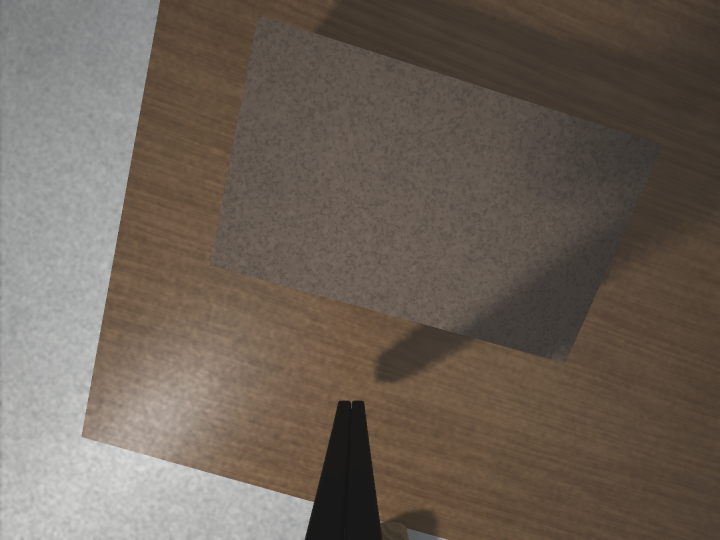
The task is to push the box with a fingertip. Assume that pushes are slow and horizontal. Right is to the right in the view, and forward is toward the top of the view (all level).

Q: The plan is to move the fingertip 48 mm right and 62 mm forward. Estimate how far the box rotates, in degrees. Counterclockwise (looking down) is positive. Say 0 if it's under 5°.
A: 26

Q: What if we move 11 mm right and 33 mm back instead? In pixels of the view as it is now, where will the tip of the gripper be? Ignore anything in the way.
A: [378, 483]
